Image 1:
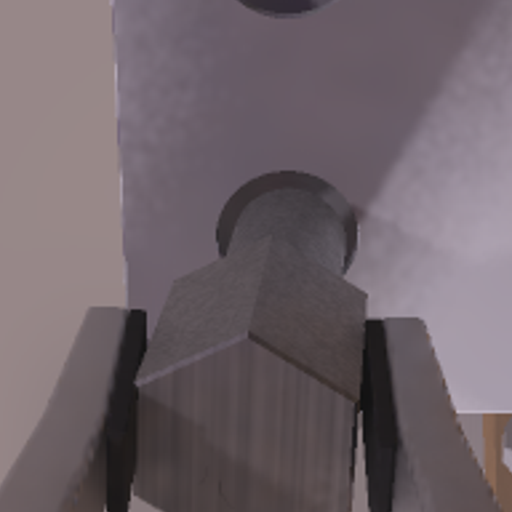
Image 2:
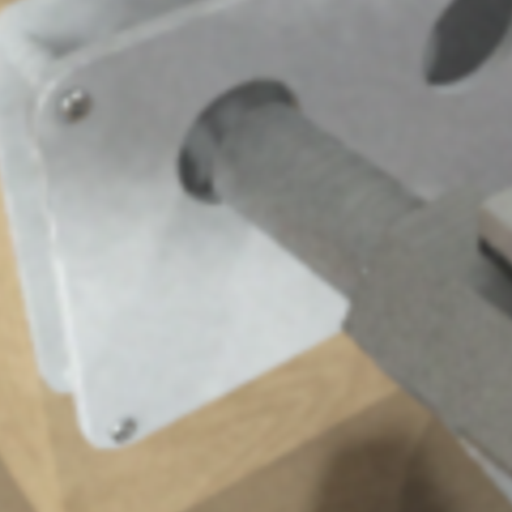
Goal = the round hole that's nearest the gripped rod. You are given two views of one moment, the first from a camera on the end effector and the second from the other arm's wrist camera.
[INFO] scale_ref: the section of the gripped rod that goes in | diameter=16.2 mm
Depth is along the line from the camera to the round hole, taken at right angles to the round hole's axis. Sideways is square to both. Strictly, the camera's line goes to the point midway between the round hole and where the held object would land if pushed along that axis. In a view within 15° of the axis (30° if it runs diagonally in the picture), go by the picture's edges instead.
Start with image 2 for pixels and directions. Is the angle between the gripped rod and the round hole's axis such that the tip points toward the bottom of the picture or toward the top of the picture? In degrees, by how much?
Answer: 5° down
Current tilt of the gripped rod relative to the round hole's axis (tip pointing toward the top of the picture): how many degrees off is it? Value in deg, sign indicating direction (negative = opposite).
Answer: -5
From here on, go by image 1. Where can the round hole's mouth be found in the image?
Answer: (287, 237)
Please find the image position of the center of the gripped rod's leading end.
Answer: (290, 238)
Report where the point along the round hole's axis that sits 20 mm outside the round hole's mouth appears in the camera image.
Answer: (287, 298)
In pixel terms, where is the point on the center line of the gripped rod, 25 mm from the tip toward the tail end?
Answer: (275, 305)
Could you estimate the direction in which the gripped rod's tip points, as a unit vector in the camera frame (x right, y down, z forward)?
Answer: [0.10, -0.38, 0.92]
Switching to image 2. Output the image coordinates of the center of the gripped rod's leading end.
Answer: (252, 150)
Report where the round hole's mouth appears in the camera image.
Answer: (240, 142)
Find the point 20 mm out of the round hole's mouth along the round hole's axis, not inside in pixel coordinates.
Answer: (324, 223)
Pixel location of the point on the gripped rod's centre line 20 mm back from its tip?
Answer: (344, 219)
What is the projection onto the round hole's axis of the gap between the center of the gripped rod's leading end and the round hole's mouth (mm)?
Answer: 1.9
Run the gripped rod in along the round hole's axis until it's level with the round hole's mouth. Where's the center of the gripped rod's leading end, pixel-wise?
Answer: (244, 143)
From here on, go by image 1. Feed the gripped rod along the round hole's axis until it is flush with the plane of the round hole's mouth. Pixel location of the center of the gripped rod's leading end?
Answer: (290, 232)
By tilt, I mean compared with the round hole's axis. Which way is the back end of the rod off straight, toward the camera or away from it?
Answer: Toward the camera, by 4°.
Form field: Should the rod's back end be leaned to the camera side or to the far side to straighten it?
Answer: The back end should be leaned 4° to the far side.
